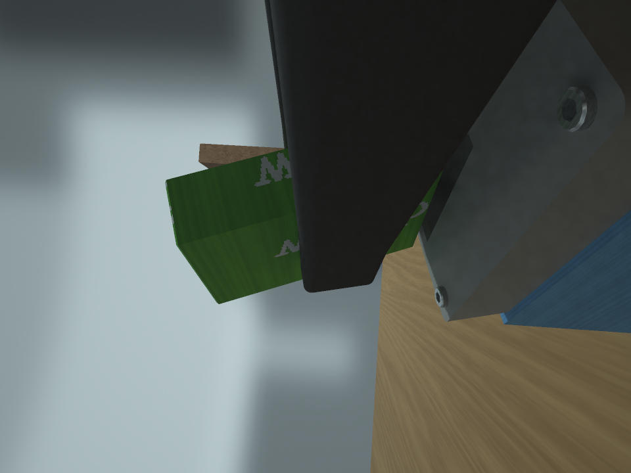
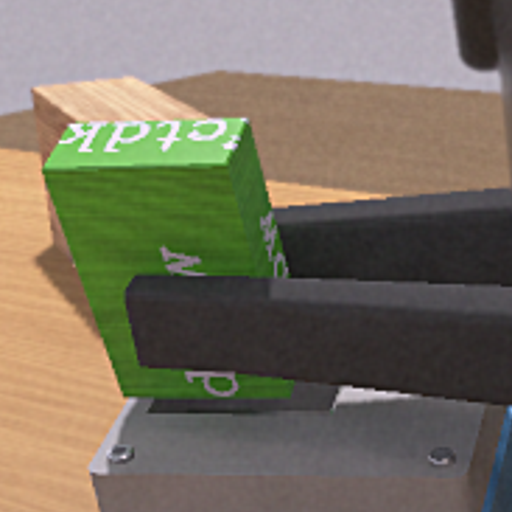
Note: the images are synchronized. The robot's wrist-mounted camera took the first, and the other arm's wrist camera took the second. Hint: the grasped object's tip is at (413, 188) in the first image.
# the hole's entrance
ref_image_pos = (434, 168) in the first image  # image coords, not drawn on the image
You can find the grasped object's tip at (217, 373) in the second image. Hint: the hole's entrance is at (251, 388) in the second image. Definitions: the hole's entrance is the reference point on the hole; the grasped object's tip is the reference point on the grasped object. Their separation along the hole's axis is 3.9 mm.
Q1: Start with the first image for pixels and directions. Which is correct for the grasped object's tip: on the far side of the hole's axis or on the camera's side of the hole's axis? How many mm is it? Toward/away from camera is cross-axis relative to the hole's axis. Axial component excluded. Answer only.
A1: Far side, 5 mm

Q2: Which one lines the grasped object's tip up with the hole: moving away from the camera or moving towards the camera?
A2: Towards

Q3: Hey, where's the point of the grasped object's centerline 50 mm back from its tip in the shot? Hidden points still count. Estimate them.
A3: (216, 243)

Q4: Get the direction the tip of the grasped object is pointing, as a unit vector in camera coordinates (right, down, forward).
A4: [0.96, -0.27, 0.11]

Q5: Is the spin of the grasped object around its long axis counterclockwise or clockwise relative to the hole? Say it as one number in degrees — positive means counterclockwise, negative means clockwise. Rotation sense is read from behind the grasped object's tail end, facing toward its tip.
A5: -1

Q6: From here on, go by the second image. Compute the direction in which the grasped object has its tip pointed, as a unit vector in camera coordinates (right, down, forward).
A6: [0.09, 0.75, 0.65]

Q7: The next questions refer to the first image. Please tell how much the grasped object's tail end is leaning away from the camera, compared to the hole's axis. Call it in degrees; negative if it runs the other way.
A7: -3

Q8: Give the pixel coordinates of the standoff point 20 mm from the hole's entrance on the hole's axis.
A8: (351, 179)

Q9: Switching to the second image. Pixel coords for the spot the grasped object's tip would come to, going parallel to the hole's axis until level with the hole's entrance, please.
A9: (220, 389)

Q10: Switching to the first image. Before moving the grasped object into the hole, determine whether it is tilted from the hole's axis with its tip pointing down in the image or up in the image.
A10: Up

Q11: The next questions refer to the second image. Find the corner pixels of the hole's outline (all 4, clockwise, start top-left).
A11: (178, 366), (345, 367), (327, 411), (153, 410)

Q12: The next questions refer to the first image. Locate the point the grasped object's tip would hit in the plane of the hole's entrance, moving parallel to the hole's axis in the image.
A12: (429, 186)

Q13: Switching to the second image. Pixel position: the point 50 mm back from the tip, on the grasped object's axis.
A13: (153, 166)

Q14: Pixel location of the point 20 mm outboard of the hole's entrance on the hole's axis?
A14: (235, 303)

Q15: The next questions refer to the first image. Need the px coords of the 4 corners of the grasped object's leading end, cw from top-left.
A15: (414, 118), (443, 170), (413, 244), (393, 200)
